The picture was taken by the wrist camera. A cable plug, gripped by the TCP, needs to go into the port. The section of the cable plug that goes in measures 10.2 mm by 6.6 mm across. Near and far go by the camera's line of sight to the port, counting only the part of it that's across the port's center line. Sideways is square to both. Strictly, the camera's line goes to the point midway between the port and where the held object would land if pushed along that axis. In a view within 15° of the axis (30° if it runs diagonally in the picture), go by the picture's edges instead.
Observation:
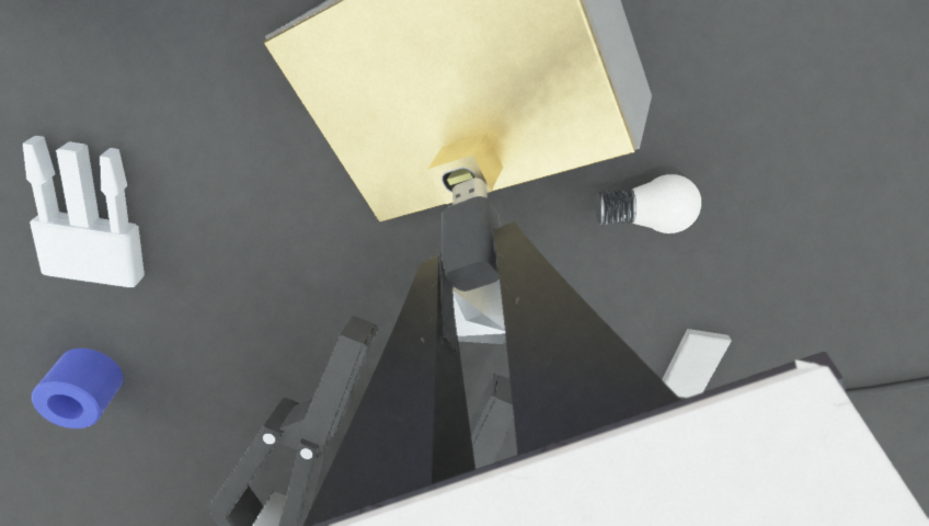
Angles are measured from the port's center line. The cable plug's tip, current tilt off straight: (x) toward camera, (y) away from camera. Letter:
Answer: x
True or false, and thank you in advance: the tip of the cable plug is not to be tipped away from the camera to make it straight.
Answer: False
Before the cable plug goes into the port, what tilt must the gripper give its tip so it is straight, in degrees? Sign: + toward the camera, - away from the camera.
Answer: -3°
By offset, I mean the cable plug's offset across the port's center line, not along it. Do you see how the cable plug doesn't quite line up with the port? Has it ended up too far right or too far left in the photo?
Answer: It's ended up too far right.
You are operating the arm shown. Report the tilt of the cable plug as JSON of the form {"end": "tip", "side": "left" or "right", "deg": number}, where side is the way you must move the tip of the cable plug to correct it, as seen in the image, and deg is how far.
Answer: {"end": "tip", "side": "right", "deg": 21}
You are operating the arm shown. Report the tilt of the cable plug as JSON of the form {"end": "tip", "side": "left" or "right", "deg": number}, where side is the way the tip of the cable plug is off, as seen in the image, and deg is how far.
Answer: {"end": "tip", "side": "left", "deg": 21}
